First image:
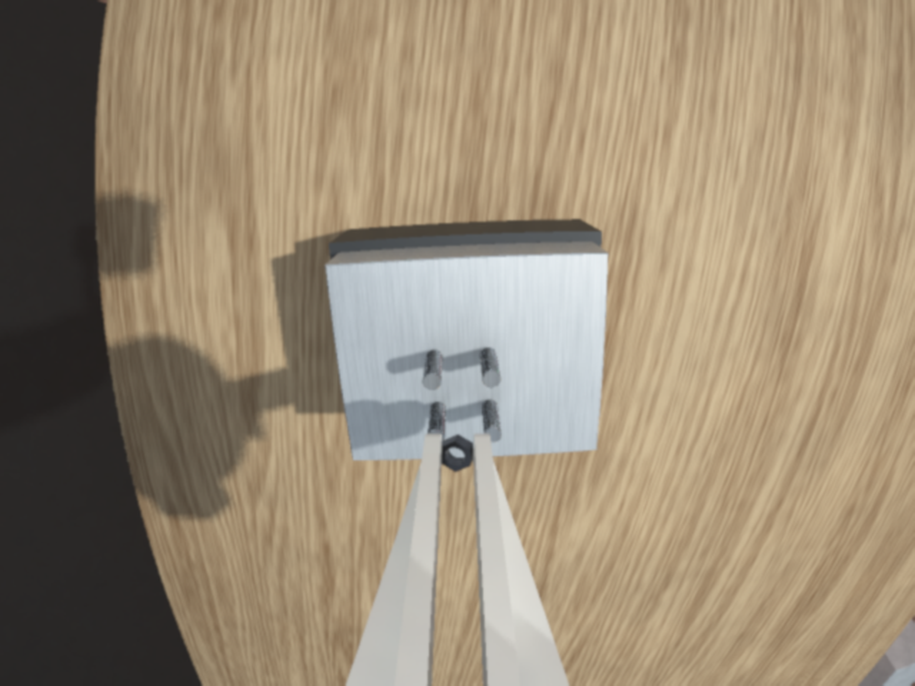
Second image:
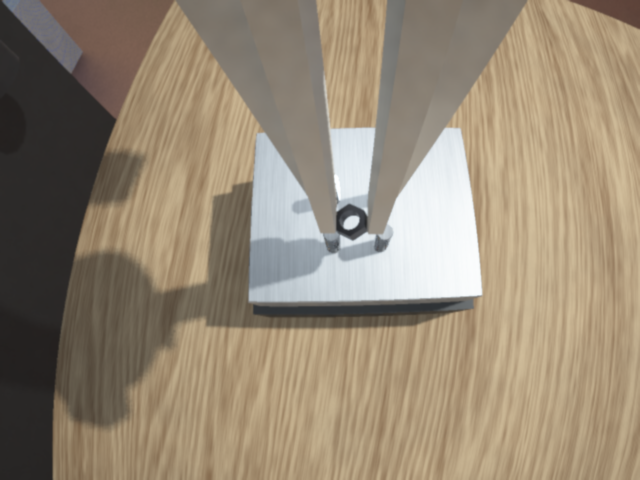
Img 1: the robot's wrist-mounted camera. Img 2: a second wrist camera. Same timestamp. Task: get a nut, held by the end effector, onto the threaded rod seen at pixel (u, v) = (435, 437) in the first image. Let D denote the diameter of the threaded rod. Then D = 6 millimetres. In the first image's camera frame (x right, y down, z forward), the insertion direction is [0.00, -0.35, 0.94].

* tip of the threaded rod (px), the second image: (331, 233)

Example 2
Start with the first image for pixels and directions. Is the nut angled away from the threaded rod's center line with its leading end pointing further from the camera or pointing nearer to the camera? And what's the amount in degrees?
2° further

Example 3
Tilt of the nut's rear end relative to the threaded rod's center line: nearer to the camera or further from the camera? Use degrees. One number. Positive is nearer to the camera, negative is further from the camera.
2
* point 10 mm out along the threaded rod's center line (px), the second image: (329, 224)
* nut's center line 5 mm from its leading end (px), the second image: (349, 219)

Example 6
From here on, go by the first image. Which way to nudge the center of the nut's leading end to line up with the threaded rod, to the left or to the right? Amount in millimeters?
7 mm left

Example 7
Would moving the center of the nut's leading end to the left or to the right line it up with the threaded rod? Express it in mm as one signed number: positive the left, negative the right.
7
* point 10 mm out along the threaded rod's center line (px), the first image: (434, 454)
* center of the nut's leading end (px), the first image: (458, 449)
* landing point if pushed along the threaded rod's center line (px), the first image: (458, 435)
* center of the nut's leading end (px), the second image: (353, 225)

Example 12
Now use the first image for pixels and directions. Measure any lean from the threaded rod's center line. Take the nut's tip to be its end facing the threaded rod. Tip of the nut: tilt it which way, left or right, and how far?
13° to the left

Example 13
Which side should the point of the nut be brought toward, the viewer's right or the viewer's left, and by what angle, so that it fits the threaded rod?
The viewer's left, 13°

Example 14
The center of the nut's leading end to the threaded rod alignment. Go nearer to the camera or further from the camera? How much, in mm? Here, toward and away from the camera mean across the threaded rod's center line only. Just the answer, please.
1 mm further

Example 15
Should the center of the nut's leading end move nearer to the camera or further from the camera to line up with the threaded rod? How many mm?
1 mm further
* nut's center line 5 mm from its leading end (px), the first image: (454, 456)
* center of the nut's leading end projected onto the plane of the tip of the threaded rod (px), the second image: (352, 231)

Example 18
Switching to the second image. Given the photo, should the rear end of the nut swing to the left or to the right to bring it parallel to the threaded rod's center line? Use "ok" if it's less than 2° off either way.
right

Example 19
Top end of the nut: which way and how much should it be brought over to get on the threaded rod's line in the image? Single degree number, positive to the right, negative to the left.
13°

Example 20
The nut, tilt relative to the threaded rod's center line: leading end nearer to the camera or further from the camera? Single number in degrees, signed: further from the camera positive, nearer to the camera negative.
-4

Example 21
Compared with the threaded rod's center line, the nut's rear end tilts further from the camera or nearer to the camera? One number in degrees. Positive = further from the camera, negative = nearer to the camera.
4
